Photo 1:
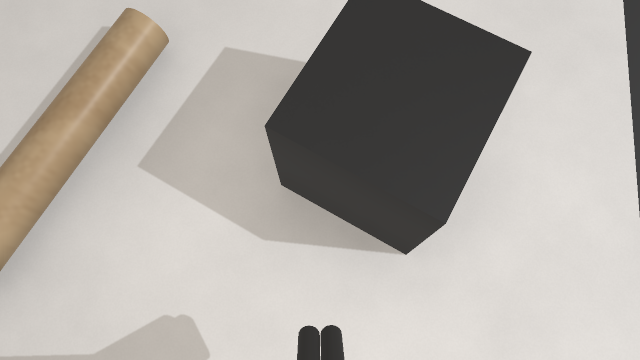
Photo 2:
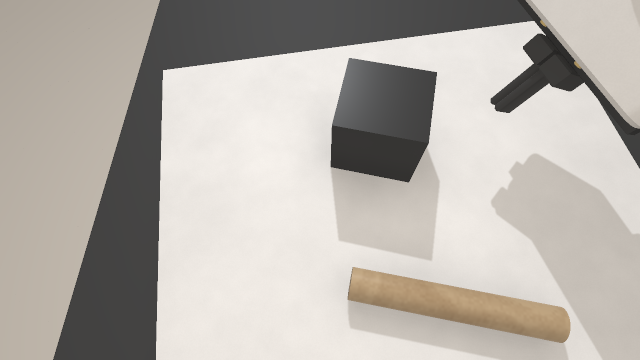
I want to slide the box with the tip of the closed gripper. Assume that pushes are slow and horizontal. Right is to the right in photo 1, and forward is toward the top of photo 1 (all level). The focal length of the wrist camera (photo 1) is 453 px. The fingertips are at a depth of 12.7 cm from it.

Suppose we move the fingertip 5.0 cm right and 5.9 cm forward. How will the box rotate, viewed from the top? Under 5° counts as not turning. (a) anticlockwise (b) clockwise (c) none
a

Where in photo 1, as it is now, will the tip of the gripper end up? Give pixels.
(476, 153)

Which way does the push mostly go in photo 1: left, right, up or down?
up

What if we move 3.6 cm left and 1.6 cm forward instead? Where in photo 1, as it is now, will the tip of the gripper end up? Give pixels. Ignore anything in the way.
(196, 291)

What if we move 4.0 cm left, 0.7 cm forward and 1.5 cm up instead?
(161, 324)

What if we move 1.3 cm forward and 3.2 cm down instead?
(320, 305)

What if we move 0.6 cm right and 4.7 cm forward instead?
(338, 189)

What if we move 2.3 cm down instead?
(320, 346)

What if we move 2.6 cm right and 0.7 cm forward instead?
(410, 323)
